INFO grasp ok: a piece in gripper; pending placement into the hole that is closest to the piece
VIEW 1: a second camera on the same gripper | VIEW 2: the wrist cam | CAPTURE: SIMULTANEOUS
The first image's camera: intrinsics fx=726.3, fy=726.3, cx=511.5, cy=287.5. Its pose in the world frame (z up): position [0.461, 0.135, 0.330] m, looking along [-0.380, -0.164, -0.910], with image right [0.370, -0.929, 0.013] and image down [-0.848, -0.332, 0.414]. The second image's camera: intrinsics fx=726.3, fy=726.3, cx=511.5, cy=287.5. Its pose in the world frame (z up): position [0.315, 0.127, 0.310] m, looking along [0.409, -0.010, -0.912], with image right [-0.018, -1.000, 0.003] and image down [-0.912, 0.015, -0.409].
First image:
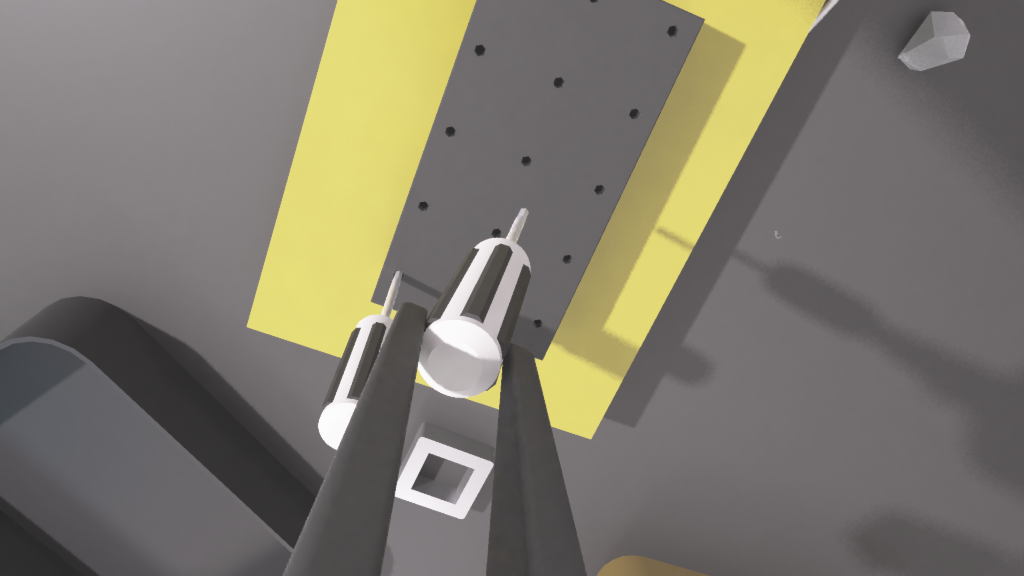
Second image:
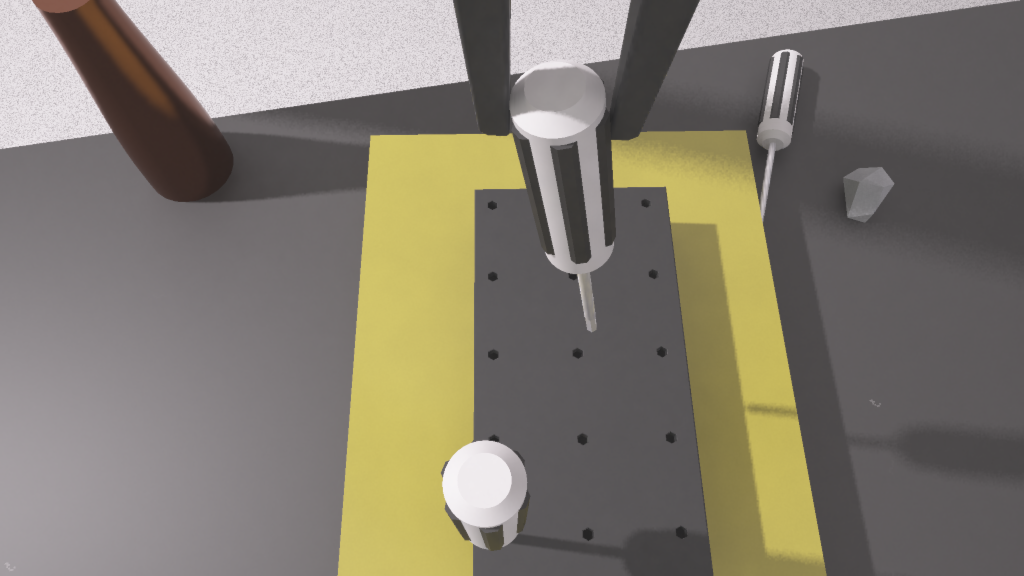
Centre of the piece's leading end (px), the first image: [524, 212]
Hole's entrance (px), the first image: [526, 161]
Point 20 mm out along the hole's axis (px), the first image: [528, 176]
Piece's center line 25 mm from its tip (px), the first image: [514, 234]
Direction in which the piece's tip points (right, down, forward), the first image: [0.13, -0.35, 0.93]
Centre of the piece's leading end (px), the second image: [591, 327]
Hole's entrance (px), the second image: [578, 353]
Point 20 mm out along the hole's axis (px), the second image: [583, 333]
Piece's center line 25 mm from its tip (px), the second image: [586, 294]
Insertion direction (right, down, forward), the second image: [0.00, 0.41, 0.91]
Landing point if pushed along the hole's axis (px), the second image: [579, 370]
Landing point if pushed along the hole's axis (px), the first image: [520, 177]
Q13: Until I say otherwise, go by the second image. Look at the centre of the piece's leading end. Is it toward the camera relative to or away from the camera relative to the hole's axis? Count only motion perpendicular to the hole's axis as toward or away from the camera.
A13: Toward
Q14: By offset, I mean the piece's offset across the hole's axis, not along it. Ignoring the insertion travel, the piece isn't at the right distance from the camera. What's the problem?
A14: It's too close to the camera.
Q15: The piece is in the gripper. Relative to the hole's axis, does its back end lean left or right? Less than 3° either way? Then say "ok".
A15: Left
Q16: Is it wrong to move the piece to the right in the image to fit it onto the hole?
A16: Yes
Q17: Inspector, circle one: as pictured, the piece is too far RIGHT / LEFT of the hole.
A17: Right
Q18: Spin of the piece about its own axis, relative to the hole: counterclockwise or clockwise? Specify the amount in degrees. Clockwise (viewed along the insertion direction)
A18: Hard to tell from this view: somewhere between 7° clockwise and 21° counterclockwise. A closer look or another angle would help.
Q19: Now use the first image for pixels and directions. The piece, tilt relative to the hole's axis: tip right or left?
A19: Right
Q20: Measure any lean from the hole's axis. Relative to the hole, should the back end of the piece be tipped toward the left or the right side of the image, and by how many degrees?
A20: Toward the right side, 8 degrees
